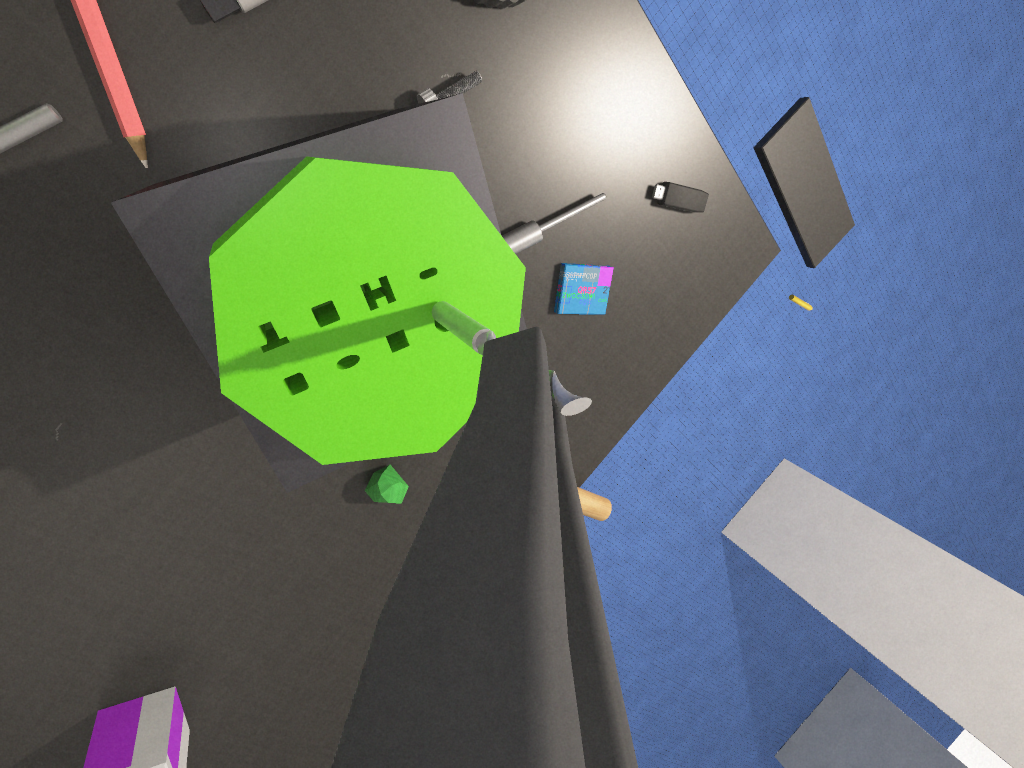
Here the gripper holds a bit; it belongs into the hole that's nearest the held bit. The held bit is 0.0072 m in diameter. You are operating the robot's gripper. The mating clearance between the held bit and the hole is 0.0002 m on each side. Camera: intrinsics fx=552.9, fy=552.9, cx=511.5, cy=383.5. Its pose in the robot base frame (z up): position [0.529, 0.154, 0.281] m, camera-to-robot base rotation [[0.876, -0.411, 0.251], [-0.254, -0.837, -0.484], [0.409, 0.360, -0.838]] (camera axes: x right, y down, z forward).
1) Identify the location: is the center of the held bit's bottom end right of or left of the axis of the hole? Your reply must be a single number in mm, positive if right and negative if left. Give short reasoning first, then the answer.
Leading end at (441, 311), hole at (445, 321)
Gap along the axis ≈ 1.1 mm
Pushed straight in, it lands at (440, 310)
Its miss has a component of 4.2 px left
Scale that way ≈ 2.86 px/mm
Offset = 4.2 / 2.86 = 1.5 mm
Answer: -1.5

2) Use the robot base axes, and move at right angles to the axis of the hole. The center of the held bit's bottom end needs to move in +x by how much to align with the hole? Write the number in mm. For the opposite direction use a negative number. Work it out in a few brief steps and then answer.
Move right ≈ 1.5 mm, along [0.96, -0.28, 0.00]
Move down in the image ≈ 3.9 mm, along [-0.28, -0.96, 0.00]
x: 1.5 × 0.96 + 3.9 × -0.28 = 0.3 mm
Answer: 0.3

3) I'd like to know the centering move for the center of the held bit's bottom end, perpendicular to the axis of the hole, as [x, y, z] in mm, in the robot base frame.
[0.3, -4.2, 0.0]

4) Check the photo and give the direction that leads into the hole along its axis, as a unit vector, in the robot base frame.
[0.00, 0.00, -1.00]

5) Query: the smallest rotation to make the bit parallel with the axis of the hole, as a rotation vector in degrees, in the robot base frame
[2, -1, 0]

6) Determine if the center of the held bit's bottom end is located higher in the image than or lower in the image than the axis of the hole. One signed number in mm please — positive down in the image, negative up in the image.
-3.9

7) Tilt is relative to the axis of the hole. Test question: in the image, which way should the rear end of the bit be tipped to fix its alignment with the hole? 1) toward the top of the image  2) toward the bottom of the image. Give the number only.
2

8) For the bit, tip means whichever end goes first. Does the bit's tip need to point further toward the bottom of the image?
No

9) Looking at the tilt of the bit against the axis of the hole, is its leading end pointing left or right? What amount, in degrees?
0 degrees
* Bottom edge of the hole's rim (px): (445, 331)
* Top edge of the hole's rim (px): (444, 310)
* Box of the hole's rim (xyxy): [434, 310, 455, 331]
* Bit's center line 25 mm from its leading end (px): (466, 329)
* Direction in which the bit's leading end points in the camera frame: [-0.41, -0.32, 0.85]
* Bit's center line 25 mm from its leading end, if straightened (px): (466, 332)
